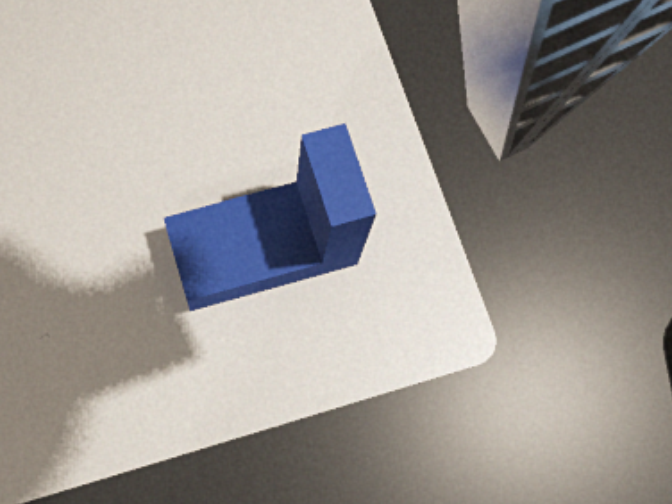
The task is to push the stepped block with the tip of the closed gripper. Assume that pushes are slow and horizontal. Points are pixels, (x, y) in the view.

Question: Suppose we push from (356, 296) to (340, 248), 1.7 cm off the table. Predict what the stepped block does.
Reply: It slides, and turns counterclockwise by about 15° (seen from above).
